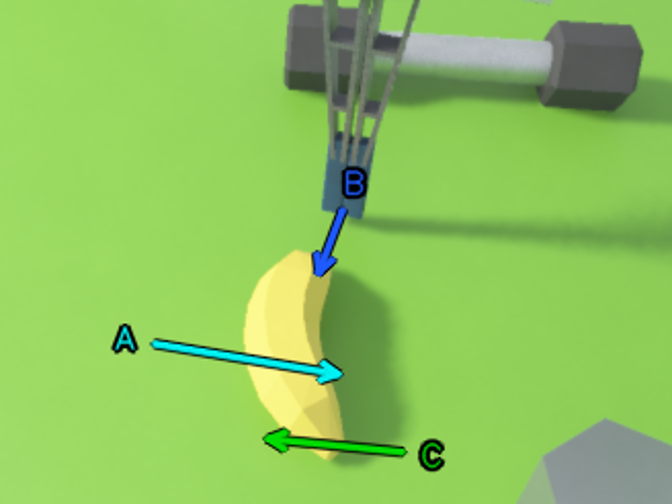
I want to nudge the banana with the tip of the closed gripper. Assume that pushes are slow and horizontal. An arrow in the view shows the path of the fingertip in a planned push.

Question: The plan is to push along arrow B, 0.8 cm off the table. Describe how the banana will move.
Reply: It slides along with almost no turn.

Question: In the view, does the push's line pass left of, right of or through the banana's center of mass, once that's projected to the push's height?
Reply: Through it

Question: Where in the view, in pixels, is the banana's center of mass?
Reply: (292, 337)

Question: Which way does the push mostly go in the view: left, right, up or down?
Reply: down

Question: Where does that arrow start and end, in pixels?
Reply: From (342, 210) to (318, 272)
